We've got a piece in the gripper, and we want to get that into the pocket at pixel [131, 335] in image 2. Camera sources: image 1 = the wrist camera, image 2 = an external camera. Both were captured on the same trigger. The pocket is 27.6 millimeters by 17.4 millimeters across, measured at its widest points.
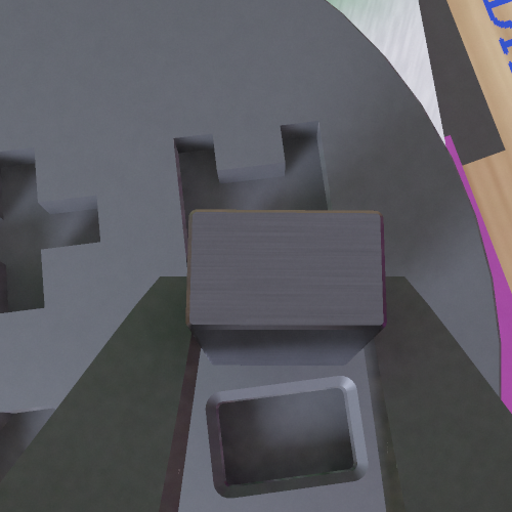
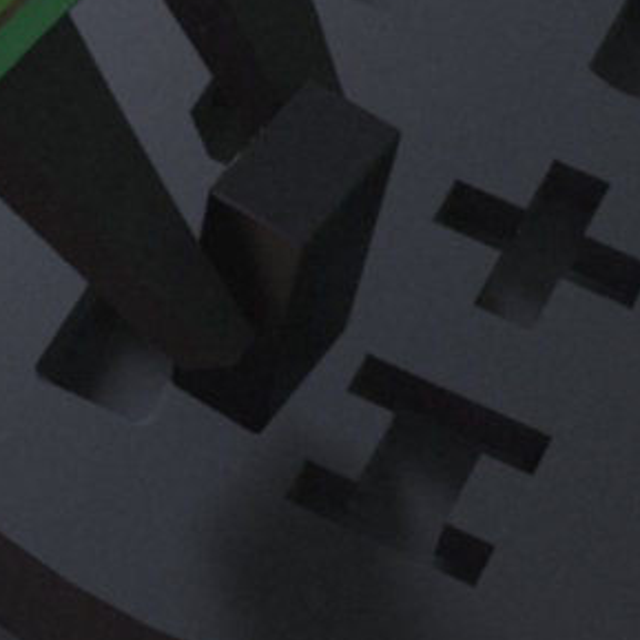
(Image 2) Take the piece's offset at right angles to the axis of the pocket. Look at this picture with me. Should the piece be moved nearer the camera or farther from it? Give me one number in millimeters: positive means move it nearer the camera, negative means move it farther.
-7 mm
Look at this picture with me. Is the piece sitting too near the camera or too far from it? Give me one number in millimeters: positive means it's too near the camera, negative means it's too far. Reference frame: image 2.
+7 mm
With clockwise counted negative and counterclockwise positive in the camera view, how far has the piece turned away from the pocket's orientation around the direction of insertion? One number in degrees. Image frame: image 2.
-8°
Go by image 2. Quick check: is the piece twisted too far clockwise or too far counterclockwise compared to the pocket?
clockwise
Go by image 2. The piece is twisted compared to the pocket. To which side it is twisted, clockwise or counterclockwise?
Clockwise
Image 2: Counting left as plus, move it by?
20 mm
